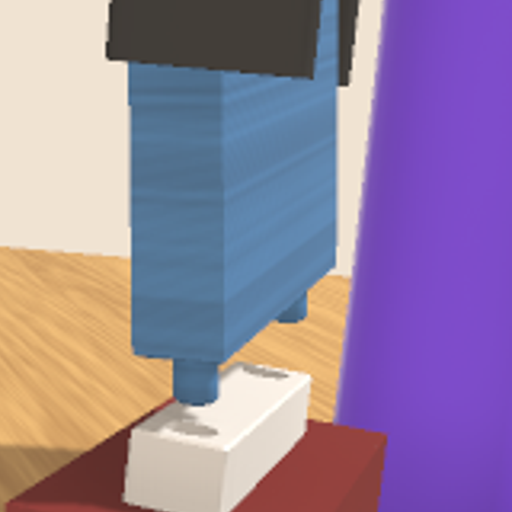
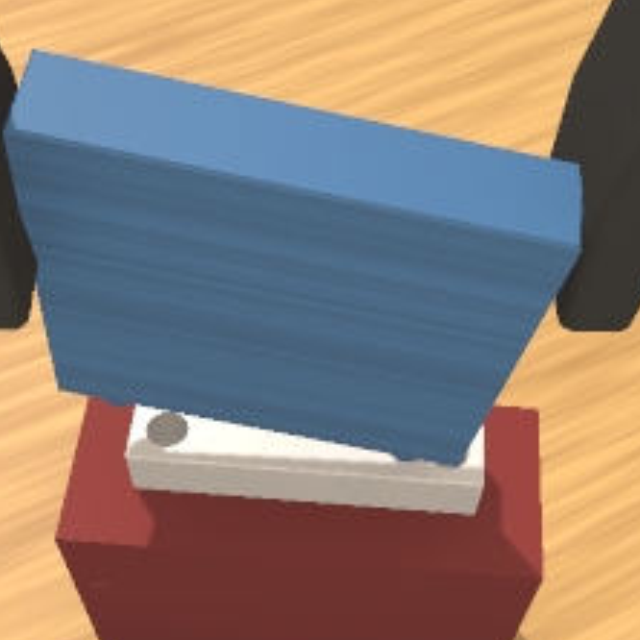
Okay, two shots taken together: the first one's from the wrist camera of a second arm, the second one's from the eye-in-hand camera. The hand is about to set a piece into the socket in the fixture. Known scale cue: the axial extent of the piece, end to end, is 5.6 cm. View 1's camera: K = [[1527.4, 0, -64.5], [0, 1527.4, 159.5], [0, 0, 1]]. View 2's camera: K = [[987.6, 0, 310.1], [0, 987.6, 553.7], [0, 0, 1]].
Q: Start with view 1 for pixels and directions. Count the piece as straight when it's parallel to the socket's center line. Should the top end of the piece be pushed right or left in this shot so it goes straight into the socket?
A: Right.
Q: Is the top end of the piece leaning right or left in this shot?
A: Left.
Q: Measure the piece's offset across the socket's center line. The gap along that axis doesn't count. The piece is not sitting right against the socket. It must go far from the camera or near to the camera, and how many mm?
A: Near to the camera, by 6.7 mm.
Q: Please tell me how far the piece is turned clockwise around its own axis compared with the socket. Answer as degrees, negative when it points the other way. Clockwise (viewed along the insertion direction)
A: 3.3
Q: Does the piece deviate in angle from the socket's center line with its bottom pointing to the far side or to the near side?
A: far side
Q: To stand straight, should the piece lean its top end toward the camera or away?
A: away
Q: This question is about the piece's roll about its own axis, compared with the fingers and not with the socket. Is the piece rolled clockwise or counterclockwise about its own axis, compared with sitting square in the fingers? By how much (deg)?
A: 8.9° clockwise
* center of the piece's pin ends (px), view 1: (245, 356)
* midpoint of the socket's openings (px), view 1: (232, 398)
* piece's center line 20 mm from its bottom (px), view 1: (245, 212)
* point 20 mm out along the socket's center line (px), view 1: (250, 249)
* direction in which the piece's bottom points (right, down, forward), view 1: [0.03, 0.99, 0.14]
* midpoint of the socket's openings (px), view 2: (307, 440)
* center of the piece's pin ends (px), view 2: (263, 420)
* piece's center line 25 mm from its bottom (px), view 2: (278, 324)
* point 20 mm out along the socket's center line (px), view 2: (308, 357)
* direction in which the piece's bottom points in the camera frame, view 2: [-0.12, 0.37, 0.92]
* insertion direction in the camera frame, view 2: [-0.01, 0.47, 0.88]
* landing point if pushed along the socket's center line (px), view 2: (264, 437)
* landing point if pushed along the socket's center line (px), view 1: (241, 389)
